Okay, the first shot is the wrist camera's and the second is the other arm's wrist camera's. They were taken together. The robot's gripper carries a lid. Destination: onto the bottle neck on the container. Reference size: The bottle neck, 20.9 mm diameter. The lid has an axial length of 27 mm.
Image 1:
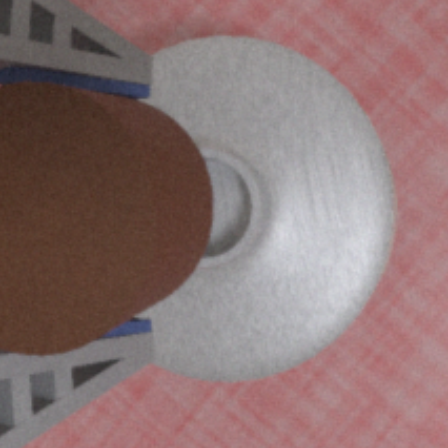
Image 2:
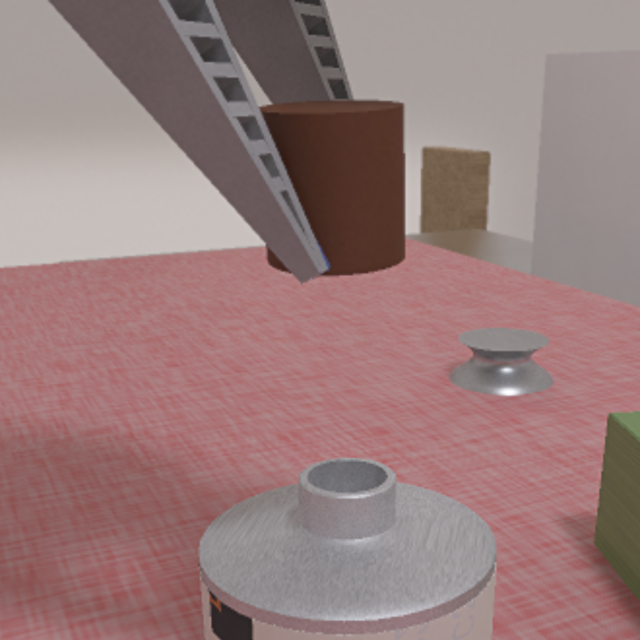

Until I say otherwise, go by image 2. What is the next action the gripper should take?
Swing the lid's back end 3 deg away from the camera, pivoting on its leading end. Shift the lid 2 mm right. Then push it straight on.
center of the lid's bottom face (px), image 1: (112, 205)
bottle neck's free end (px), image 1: (203, 207)
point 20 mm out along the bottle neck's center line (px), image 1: (174, 205)
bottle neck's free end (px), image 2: (347, 475)
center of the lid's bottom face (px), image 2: (336, 258)
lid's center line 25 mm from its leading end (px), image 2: (330, 120)
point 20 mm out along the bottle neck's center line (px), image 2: (346, 386)
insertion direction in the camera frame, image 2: [0.00, 0.92, 0.39]
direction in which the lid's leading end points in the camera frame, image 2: [0.03, 0.90, 0.44]
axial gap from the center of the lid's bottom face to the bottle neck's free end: 46 mm
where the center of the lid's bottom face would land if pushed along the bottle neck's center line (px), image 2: (339, 475)
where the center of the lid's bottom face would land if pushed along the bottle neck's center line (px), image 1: (194, 209)
